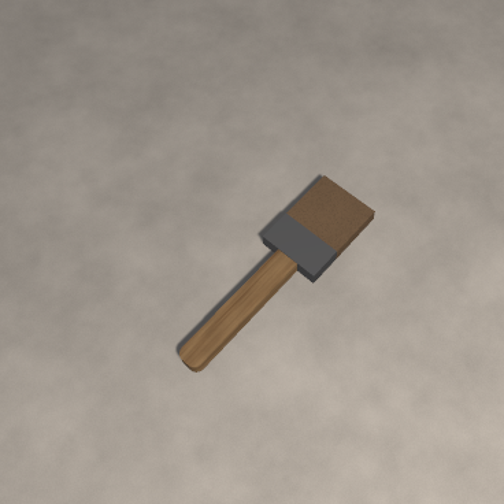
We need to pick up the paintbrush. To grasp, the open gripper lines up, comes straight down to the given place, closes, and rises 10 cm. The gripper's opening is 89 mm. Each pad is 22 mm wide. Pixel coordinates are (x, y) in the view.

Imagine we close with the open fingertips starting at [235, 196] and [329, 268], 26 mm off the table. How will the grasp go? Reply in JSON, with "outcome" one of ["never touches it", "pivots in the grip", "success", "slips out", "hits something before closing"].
{"outcome": "never touches it"}
